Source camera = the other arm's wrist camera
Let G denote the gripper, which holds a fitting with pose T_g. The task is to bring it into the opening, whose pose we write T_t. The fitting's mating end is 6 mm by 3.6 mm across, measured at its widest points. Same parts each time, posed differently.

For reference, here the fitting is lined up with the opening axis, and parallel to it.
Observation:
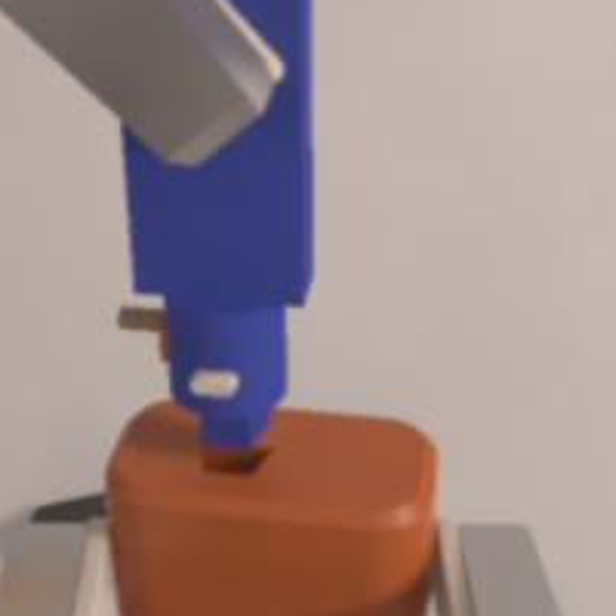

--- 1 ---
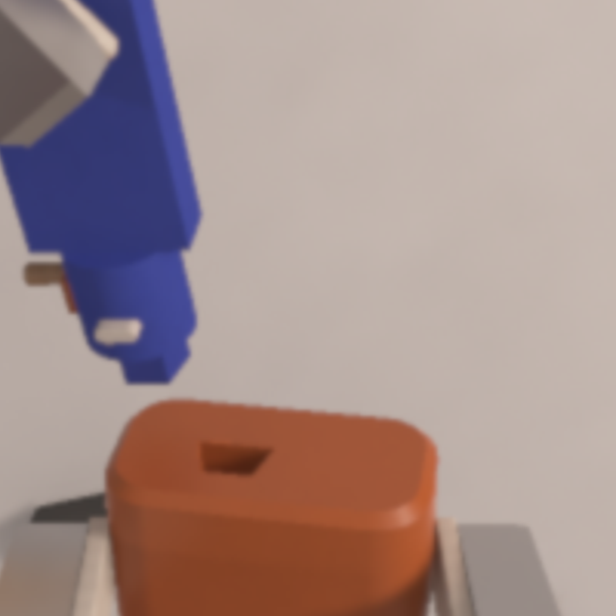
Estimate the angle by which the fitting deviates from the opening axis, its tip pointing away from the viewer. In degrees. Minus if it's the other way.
6
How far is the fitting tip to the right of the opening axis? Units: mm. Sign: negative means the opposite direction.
-6
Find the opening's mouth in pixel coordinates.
(231, 458)
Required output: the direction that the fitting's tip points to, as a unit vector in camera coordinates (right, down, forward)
[0.15, 0.77, 0.62]

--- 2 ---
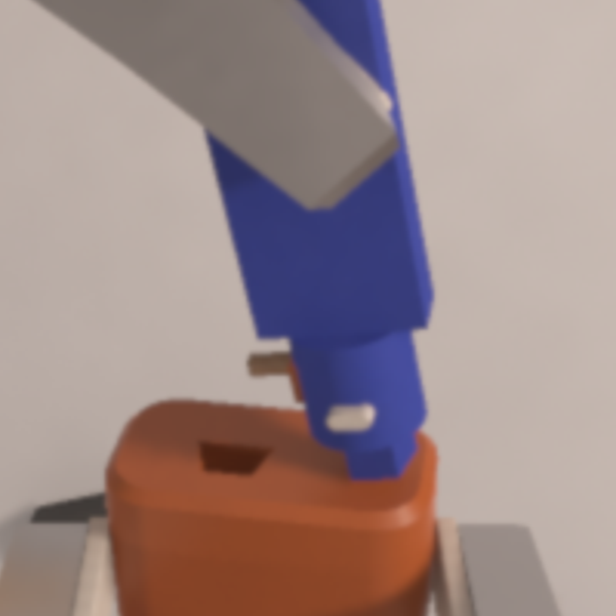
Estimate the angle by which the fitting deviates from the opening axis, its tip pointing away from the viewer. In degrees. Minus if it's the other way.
-1
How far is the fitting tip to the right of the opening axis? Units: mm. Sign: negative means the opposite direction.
12
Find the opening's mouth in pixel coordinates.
(231, 458)
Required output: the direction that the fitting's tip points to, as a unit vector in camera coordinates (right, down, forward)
[0.21, 0.84, 0.51]

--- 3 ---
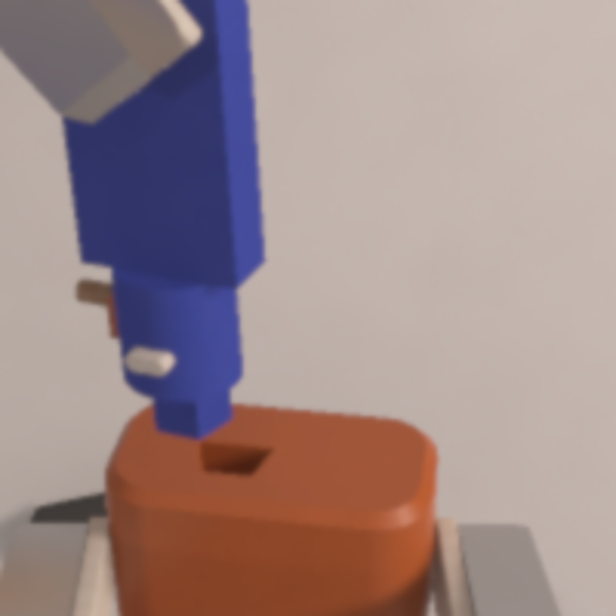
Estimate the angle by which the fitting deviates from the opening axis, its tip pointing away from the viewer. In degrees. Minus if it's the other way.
-4
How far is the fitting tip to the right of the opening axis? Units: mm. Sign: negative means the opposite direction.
-3
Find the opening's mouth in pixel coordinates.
(231, 458)
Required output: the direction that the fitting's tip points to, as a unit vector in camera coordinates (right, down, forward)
[0.06, 0.88, 0.48]

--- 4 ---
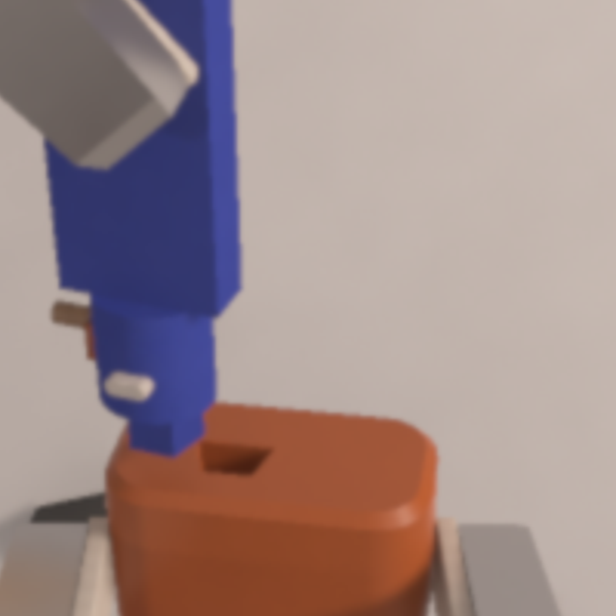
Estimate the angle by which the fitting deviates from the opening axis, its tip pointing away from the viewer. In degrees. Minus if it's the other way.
-1
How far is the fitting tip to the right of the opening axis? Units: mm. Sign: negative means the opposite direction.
-6
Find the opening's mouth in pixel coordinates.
(231, 458)
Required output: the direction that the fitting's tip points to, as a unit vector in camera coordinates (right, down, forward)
[0.02, 0.85, 0.52]

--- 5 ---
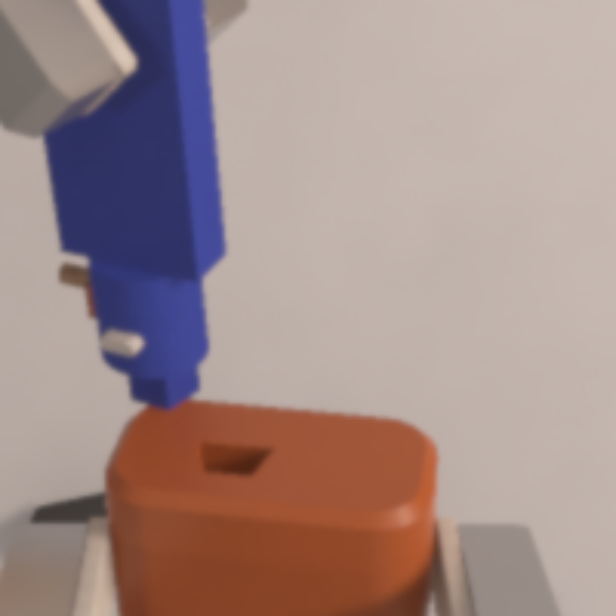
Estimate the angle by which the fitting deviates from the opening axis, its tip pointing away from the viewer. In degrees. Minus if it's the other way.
0
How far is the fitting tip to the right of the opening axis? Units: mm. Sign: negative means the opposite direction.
-6
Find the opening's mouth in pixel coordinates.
(231, 458)
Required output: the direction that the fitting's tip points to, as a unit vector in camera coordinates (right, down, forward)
[0.06, 0.84, 0.54]

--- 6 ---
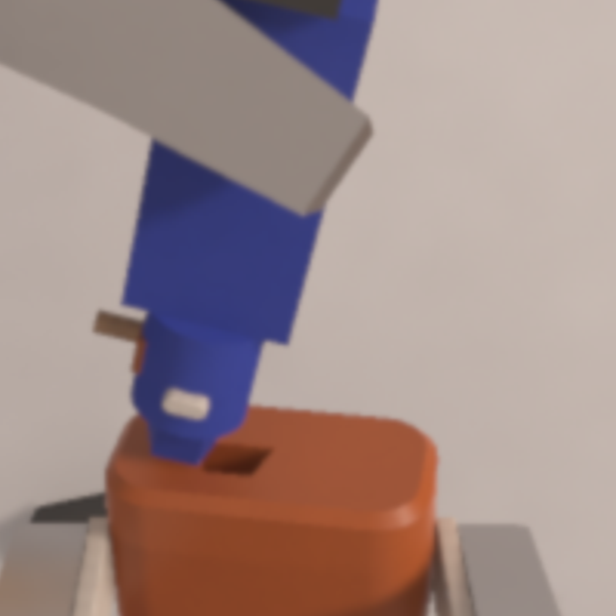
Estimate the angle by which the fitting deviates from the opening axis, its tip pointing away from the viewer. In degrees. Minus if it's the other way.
4
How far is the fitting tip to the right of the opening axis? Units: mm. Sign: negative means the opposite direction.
-4
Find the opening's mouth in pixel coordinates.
(231, 458)
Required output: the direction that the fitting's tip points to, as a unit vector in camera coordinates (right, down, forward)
[-0.20, 0.80, 0.57]
